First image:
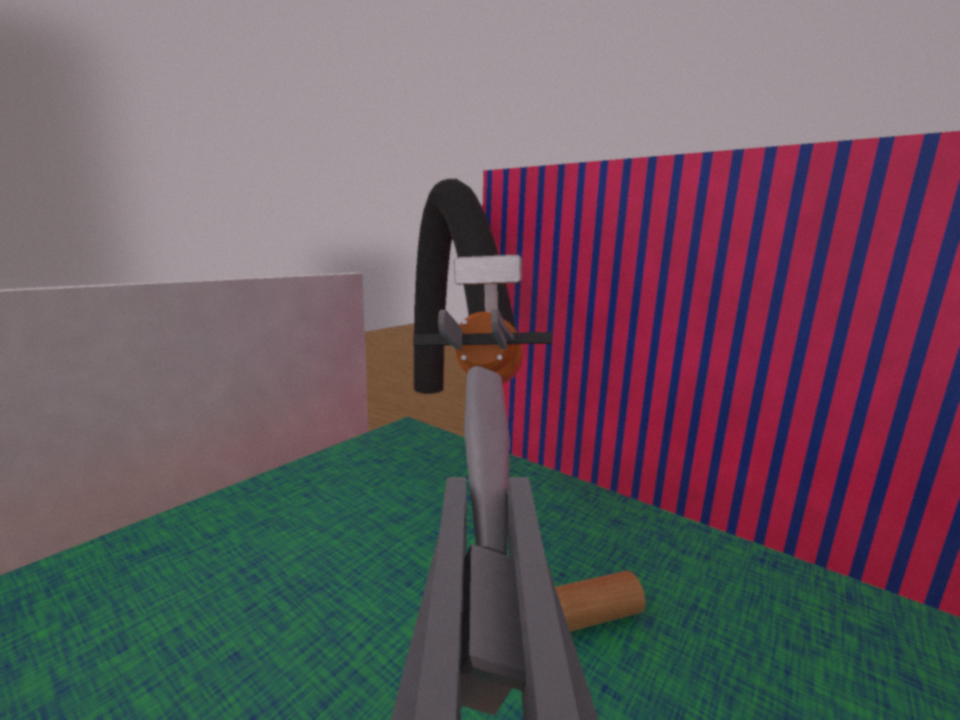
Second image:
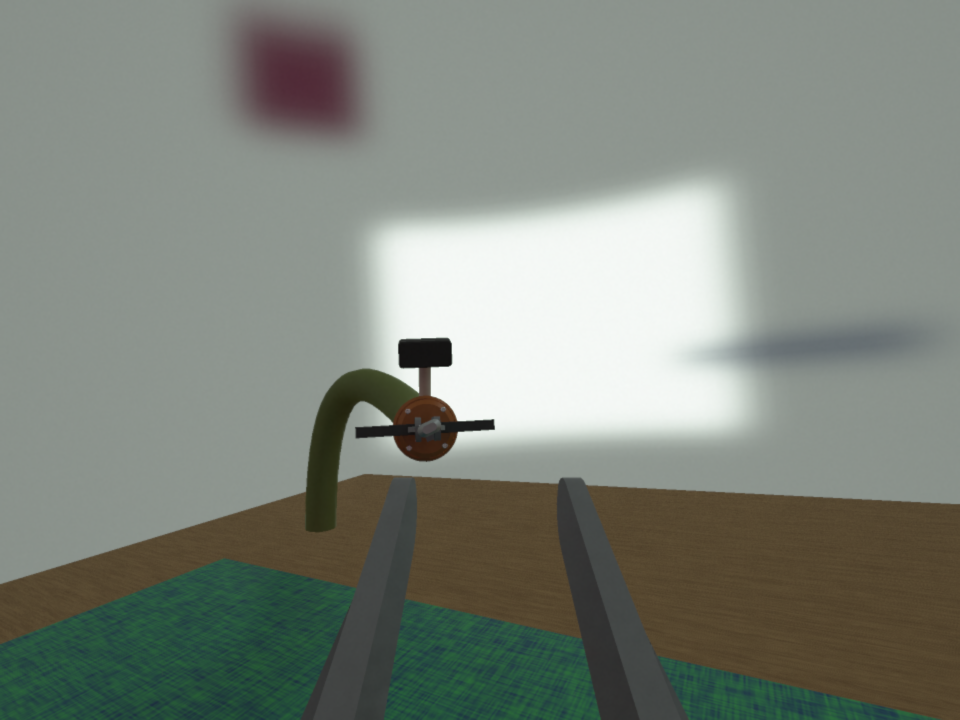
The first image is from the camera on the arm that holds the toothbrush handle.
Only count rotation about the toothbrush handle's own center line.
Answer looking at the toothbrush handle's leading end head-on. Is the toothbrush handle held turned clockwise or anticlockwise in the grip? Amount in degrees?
23° anticlockwise
